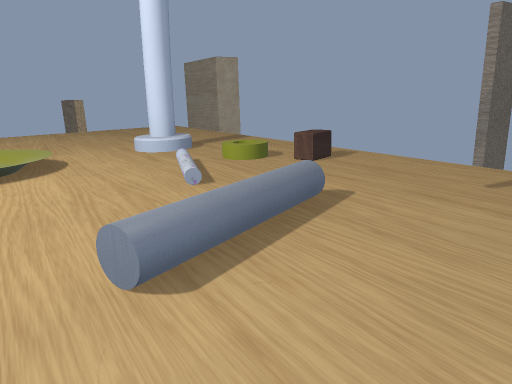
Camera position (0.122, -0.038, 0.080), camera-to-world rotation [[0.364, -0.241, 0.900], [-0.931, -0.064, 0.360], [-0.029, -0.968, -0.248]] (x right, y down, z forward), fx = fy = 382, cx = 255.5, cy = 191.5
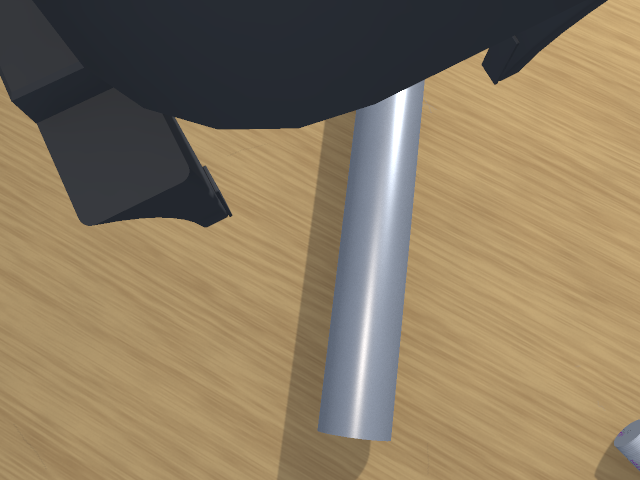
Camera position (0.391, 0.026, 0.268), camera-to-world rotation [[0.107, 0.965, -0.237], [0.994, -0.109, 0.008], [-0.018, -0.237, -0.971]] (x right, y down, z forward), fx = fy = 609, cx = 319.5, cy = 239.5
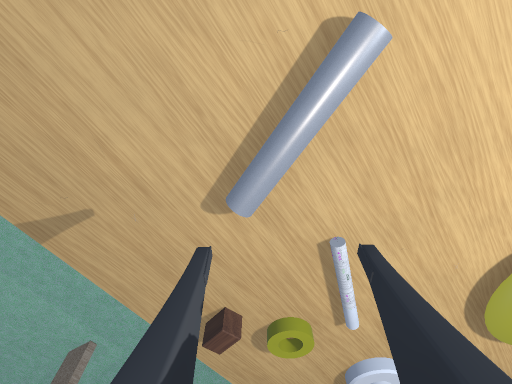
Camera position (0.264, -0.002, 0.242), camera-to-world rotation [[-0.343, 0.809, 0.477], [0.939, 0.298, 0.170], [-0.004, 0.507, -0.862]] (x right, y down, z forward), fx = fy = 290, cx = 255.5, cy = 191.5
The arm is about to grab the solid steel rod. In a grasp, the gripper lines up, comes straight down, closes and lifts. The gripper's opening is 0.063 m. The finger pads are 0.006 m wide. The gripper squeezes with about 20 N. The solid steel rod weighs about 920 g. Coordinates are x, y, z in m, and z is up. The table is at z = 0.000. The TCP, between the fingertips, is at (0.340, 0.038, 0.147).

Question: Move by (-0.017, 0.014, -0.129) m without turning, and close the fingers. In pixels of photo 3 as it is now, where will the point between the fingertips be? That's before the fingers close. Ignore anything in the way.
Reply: (296, 129)

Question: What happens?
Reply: It slips out of the fingers as they lift.
